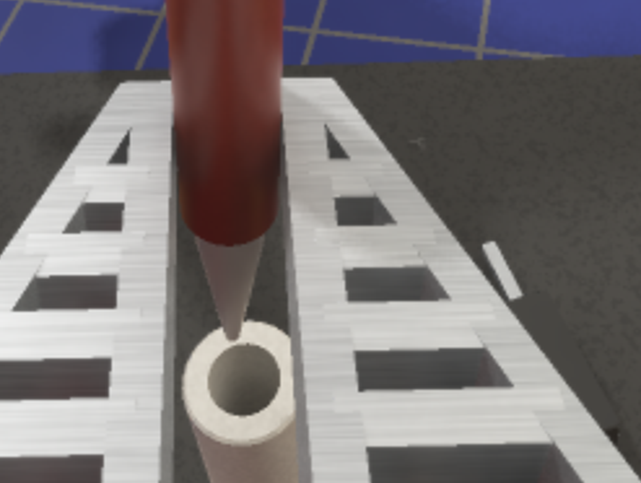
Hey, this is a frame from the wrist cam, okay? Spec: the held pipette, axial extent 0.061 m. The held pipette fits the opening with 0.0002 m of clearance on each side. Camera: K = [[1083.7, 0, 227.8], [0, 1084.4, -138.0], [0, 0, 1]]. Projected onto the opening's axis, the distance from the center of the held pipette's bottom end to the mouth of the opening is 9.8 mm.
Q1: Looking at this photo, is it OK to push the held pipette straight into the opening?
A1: No. Tilt the held pipette's back end 7 deg to the left and 3 deg away from the viewer, pivoting on its leading end. Then guide it straight in.
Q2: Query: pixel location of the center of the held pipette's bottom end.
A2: (232, 334)
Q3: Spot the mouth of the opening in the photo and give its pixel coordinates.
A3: (243, 378)
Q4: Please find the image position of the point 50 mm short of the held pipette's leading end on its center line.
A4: (224, 12)
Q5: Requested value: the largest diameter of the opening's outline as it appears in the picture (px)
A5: 75 px
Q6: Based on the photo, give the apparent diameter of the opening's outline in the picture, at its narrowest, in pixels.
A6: 70 px
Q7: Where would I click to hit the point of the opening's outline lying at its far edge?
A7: (235, 345)
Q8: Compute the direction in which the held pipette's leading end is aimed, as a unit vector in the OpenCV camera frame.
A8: [0.01, 0.79, 0.62]
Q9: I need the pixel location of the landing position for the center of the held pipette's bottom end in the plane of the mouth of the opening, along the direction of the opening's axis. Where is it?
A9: (244, 380)
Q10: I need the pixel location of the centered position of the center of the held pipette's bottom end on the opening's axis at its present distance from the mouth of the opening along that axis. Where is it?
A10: (232, 333)
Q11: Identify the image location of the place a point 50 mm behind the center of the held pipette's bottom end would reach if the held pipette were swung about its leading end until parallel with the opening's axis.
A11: (148, 9)
